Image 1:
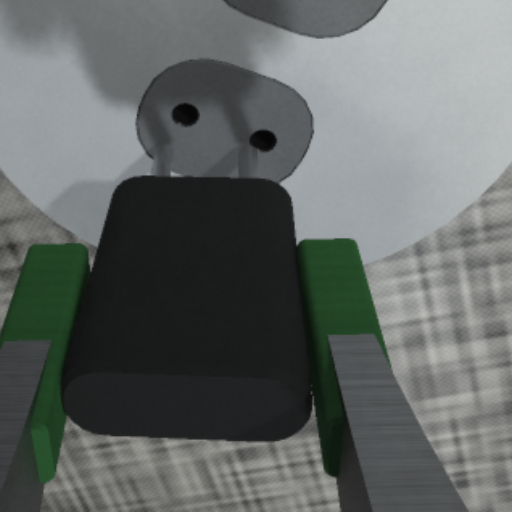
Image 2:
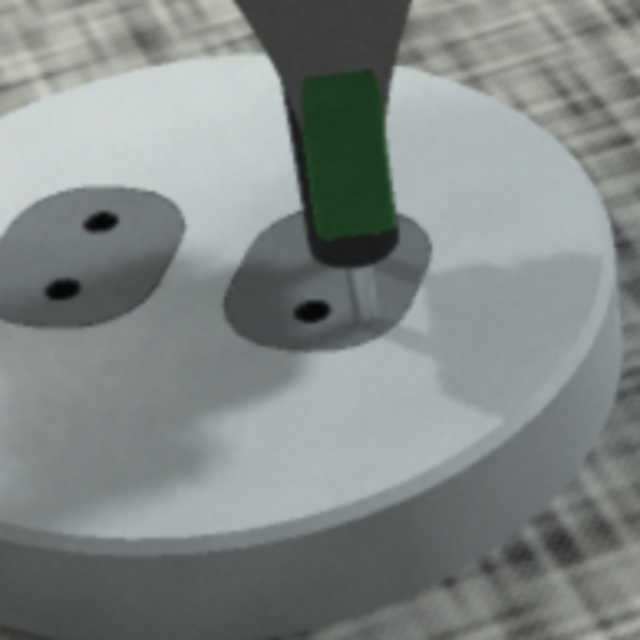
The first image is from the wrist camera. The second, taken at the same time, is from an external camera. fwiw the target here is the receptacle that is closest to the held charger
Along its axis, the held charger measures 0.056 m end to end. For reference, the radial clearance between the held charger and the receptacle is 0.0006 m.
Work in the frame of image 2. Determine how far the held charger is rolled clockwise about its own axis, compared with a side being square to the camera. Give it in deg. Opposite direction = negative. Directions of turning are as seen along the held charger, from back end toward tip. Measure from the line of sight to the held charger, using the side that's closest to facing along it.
-1
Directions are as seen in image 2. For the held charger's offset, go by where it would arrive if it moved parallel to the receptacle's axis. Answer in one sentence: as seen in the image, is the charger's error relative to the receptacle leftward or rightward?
Its error is rightward.
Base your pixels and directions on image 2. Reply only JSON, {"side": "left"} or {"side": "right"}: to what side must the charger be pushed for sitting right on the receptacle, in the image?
{"side": "left"}
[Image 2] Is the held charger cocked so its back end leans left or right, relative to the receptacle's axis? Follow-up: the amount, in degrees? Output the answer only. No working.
1° left
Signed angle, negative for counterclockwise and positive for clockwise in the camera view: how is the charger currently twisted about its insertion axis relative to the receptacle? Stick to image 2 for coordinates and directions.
-22°
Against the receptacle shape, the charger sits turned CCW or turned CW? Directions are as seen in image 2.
CCW
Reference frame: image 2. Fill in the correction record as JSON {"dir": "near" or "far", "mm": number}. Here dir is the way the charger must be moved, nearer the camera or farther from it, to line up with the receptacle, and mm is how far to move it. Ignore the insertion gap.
{"dir": "far", "mm": 4.1}
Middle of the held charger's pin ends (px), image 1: (206, 151)
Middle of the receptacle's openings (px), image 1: (224, 128)
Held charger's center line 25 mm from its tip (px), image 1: (198, 237)
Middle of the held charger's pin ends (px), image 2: (359, 278)
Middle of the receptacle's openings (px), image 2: (328, 276)
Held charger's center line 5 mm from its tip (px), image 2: (355, 255)
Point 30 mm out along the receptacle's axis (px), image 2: (307, 130)
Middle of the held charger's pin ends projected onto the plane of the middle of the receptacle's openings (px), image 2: (360, 286)
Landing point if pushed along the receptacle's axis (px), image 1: (206, 146)
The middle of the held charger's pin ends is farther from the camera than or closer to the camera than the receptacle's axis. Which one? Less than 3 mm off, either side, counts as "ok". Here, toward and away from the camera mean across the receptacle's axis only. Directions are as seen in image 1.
Farther
